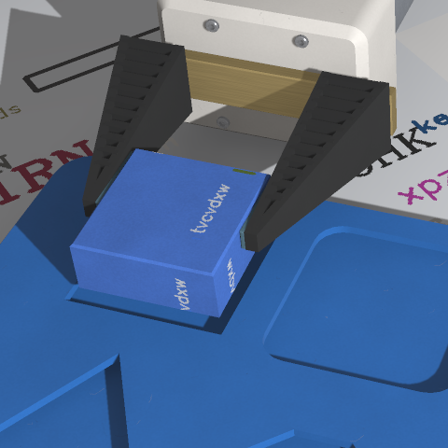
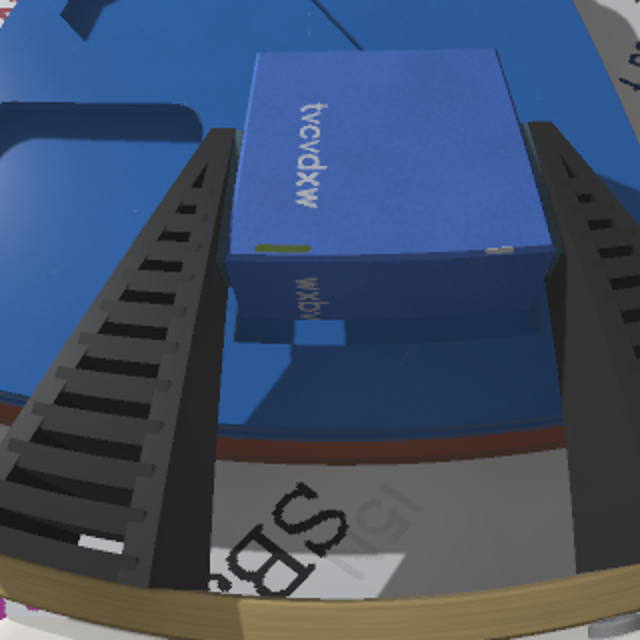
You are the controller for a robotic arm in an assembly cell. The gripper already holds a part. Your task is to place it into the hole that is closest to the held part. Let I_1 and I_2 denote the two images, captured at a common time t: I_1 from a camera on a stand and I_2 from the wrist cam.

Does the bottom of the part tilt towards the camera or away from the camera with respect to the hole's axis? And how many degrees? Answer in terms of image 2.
towards, 2 degrees

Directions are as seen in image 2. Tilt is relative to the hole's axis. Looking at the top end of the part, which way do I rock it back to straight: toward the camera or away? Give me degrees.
Toward the camera, 2°

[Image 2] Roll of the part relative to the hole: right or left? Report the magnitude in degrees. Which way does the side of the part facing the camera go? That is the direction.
0 degrees

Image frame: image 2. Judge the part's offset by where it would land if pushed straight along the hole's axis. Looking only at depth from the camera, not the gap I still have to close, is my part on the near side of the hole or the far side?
It's on the near side.

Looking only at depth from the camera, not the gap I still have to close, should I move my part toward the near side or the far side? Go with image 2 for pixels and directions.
Toward the far side.

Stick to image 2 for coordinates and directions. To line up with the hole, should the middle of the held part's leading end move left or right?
right

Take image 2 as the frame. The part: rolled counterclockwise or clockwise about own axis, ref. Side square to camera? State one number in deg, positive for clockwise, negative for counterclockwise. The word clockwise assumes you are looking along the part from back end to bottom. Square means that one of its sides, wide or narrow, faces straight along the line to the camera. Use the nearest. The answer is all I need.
-5
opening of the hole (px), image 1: (177, 260)
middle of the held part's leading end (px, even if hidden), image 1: (179, 252)
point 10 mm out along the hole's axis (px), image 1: (174, 238)
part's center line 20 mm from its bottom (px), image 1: (172, 208)
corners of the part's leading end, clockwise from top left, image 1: (144, 192), (272, 217), (218, 317), (82, 288)
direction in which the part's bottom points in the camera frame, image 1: [0.00, 0.76, 0.65]
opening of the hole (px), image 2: (385, 216)
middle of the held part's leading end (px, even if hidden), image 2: (381, 208)
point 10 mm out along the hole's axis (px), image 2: (388, 186)
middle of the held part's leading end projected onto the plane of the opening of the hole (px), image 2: (380, 218)
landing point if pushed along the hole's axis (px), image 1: (180, 259)
